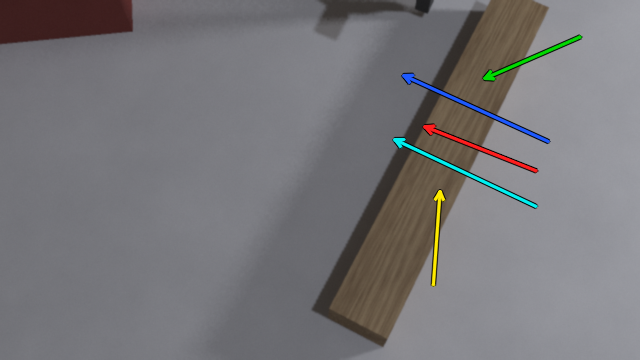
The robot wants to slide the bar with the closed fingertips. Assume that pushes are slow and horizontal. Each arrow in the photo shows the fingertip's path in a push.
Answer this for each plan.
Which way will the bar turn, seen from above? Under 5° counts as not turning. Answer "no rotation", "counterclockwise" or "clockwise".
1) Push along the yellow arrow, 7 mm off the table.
clockwise
